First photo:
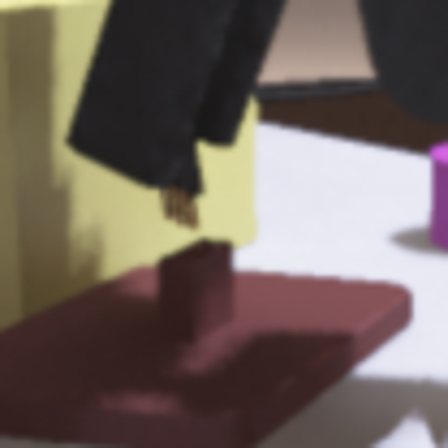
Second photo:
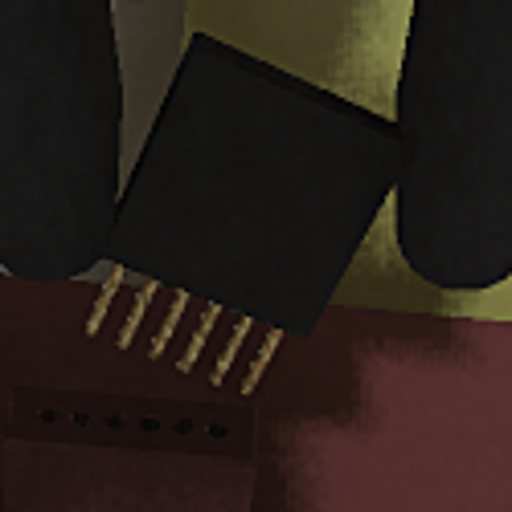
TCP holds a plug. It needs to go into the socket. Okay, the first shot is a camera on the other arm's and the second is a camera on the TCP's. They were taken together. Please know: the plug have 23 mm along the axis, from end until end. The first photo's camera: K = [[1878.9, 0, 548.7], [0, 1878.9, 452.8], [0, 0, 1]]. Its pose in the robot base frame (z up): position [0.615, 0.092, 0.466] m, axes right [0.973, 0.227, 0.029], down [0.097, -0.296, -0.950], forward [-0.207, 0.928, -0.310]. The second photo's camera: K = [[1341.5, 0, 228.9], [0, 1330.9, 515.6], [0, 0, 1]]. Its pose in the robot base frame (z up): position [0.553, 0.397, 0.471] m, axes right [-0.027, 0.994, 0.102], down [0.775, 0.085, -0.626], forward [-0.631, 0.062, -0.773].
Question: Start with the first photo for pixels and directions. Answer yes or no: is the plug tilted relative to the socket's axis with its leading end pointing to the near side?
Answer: Yes

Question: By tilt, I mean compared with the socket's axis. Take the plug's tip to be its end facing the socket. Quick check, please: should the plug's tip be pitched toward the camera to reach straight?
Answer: No

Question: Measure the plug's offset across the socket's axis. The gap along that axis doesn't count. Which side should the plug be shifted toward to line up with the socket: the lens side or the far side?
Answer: the lens side

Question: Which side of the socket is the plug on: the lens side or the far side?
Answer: the far side
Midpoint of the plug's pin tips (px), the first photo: (183, 225)
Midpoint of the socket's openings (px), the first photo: (195, 248)
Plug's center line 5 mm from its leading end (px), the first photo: (178, 198)
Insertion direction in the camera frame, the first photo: [-0.03, 0.95, 0.31]
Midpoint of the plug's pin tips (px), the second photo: (169, 362)
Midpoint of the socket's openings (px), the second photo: (133, 422)
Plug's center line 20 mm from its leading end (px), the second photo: (287, 125)
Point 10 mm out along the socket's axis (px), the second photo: (139, 325)
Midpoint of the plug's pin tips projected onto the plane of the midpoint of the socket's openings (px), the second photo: (166, 393)
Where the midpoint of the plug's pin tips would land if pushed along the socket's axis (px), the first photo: (183, 244)
